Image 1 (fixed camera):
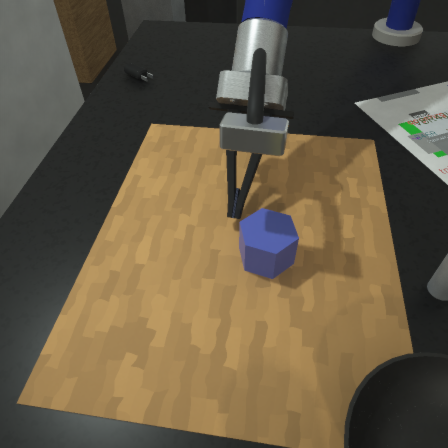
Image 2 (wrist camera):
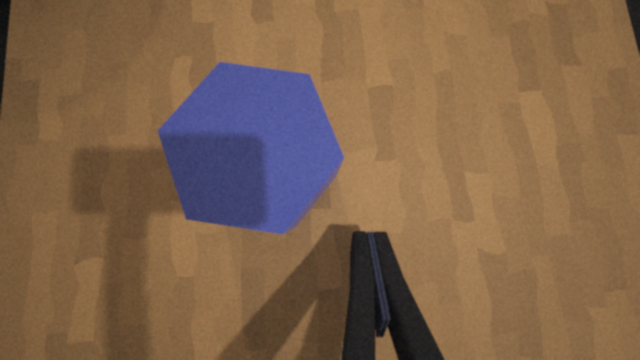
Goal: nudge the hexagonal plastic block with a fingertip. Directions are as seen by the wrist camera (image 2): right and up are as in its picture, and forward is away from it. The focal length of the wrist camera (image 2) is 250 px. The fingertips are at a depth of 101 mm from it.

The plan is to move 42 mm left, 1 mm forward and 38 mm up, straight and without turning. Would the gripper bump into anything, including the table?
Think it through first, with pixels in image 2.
Path of the gripper's tip: [368, 242] to [265, 148]
Height above the table: 14 mm to 17 mm
After 21 mm, a finger hits the hexagonal plastic block at [315, 197].
Answer: Yes.

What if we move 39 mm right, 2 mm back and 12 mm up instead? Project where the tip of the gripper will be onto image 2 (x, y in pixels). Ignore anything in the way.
[467, 212]

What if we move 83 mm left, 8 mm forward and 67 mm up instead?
[173, 84]
